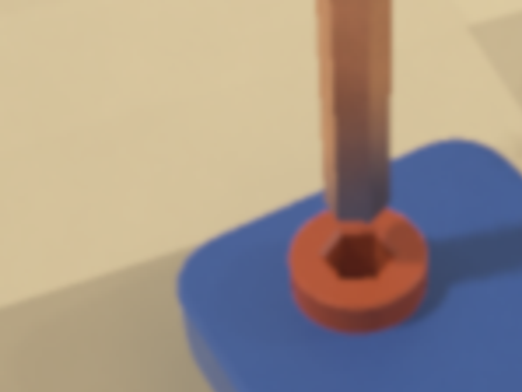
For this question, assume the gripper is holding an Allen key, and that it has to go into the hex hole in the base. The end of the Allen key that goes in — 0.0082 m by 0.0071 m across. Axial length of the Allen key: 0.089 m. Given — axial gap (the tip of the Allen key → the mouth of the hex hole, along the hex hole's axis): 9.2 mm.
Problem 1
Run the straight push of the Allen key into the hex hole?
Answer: Not yet. Turn the Allen key 7° anticlockwise, as seen from its rear end. Then push it straight in.
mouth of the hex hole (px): (358, 252)
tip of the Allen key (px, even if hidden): (356, 204)
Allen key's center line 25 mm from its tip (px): (354, 46)
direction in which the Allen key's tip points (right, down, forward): [-0.06, 0.71, 0.70]
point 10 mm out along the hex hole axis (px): (357, 200)
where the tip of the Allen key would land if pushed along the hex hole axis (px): (358, 252)
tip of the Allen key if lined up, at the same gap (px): (357, 204)
